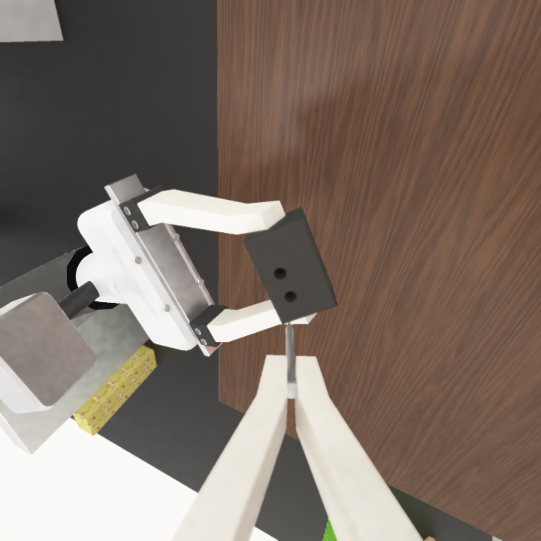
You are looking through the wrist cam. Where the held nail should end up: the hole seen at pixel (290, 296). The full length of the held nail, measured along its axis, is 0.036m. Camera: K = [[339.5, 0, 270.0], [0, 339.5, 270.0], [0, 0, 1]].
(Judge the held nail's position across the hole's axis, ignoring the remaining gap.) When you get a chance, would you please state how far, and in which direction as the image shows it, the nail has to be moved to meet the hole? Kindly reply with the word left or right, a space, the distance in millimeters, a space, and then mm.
right 0.9 mm
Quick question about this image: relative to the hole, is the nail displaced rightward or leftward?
It's displaced leftward.
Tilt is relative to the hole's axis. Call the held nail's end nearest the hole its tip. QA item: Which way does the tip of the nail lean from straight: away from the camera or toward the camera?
The tip leans 4° toward the camera.
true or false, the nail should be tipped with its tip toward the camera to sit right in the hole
false
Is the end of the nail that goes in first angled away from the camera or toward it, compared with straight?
toward
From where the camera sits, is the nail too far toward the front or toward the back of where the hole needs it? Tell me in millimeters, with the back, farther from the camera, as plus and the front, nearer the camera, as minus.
+9.8 mm
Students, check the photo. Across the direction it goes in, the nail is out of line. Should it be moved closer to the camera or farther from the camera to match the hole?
Closer
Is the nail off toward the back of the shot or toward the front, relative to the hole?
Toward the back
